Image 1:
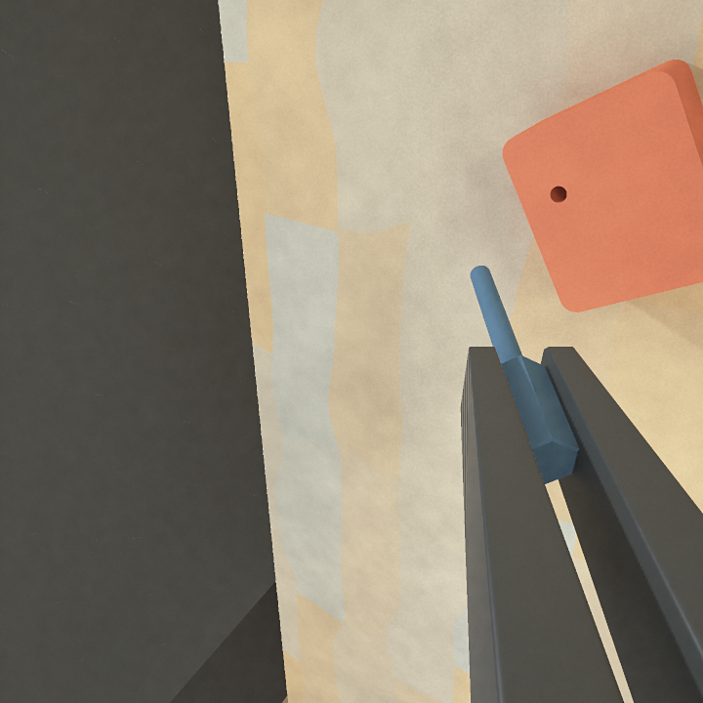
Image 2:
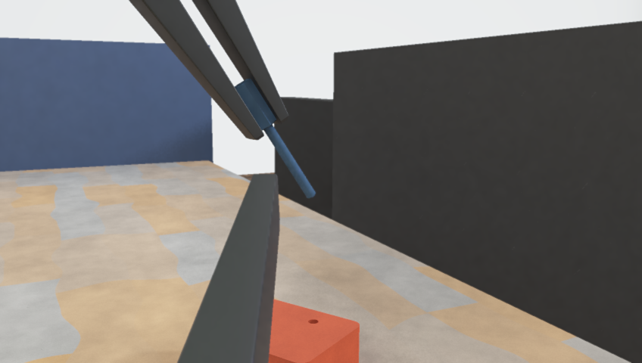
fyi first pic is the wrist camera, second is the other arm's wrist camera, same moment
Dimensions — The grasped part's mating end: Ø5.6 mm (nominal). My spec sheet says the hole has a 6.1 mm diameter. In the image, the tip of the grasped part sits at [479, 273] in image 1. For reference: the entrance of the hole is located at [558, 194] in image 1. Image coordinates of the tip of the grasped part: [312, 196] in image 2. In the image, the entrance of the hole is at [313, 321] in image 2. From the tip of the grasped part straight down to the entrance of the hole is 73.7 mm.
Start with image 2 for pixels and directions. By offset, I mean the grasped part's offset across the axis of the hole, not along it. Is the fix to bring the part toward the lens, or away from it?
Toward the lens, 2.3 mm.

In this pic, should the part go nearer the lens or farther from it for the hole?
Nearer

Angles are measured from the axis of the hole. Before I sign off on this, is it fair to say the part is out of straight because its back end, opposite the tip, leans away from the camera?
No

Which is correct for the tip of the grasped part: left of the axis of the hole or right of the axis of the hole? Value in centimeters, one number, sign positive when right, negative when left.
-0.10

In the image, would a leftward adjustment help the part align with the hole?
No
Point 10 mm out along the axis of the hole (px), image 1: [550, 202]
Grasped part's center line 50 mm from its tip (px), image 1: [519, 384]
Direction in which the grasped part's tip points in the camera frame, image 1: [0.00, -0.59, 0.81]
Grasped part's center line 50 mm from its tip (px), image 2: [264, 121]
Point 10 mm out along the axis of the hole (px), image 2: [313, 305]
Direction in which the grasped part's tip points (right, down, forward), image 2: [0.50, 0.81, 0.31]
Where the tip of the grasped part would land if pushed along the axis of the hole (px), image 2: [311, 319]
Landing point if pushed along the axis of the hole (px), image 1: [557, 201]
